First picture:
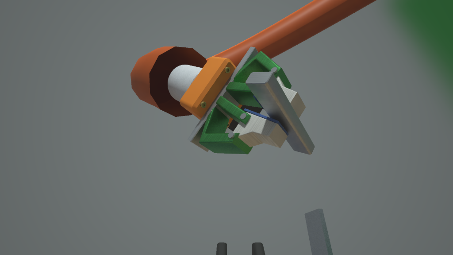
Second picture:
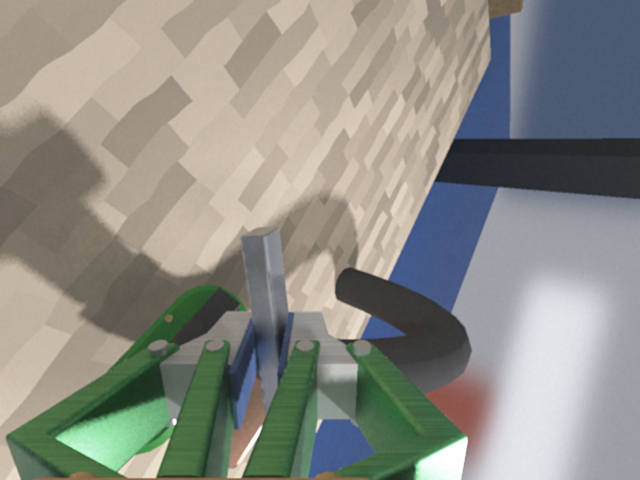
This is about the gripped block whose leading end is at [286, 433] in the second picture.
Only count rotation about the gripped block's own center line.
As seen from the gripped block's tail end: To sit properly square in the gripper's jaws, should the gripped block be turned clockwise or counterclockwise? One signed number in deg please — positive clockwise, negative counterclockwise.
-9
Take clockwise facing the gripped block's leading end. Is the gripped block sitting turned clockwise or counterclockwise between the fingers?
Counterclockwise
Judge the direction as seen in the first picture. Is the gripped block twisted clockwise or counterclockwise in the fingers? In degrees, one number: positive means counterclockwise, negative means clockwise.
9
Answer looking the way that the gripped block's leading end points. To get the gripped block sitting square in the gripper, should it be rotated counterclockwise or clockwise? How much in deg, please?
Counterclockwise, 9°
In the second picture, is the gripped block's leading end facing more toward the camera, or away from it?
Away
